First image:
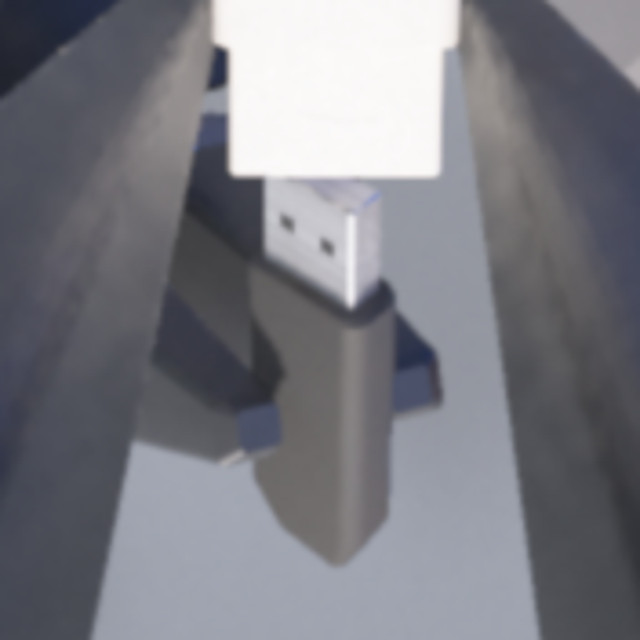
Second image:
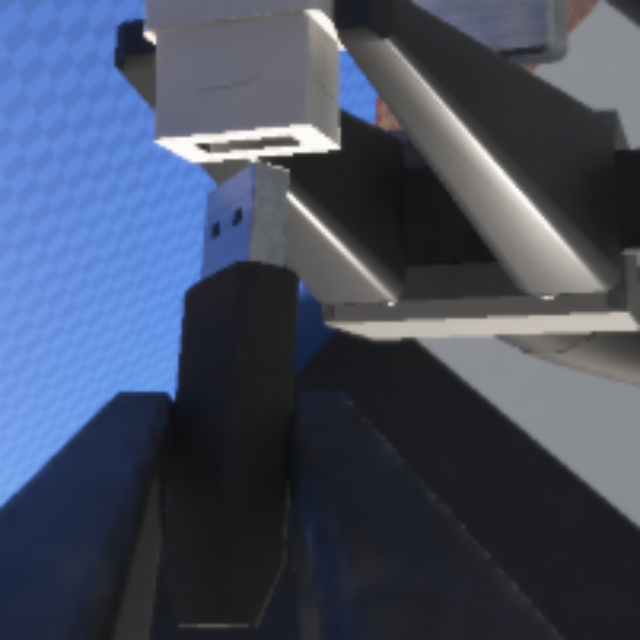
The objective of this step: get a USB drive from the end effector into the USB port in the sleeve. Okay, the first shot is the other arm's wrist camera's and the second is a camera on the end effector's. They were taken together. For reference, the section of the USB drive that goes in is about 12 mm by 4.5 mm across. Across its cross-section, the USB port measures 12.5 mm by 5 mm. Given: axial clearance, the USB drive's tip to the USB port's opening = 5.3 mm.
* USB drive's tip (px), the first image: (322, 177)
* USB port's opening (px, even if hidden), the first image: (336, 145)
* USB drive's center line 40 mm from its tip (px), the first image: (320, 476)
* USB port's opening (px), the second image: (248, 144)
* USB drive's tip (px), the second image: (247, 181)
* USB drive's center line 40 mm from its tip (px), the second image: (222, 541)
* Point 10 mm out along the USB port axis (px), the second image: (248, 227)
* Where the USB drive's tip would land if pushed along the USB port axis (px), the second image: (247, 135)
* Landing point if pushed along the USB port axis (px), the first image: (322, 127)
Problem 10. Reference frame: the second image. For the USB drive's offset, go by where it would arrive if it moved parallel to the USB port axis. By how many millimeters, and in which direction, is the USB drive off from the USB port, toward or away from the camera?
4.2 mm toward the camera
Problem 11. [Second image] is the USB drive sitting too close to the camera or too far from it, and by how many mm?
too close to the camera, 4.2 mm
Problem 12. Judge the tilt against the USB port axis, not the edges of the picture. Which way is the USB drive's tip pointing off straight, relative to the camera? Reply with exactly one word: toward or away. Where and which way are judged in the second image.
away
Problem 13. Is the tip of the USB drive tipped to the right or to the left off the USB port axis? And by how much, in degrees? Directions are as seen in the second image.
Right, 3 deg
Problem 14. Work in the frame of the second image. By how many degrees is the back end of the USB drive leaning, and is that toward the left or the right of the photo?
3°, toward the left.
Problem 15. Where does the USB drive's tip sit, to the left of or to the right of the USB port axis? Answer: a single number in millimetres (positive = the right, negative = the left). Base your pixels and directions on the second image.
-0.1
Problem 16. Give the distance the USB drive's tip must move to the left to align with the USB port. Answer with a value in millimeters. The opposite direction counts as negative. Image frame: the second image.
-0.1
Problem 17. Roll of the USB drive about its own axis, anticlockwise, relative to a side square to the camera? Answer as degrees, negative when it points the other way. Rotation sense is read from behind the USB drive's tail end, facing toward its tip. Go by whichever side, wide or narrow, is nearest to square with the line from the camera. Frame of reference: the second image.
-27
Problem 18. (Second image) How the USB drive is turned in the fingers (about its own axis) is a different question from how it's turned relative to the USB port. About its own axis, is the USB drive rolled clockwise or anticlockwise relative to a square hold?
Clockwise
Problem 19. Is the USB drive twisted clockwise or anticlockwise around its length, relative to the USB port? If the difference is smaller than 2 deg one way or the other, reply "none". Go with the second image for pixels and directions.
Anticlockwise
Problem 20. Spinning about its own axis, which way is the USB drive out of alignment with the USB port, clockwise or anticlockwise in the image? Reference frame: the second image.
It's out anticlockwise.
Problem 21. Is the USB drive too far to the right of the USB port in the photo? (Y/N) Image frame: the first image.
N
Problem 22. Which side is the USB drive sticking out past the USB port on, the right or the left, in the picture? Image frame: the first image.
left
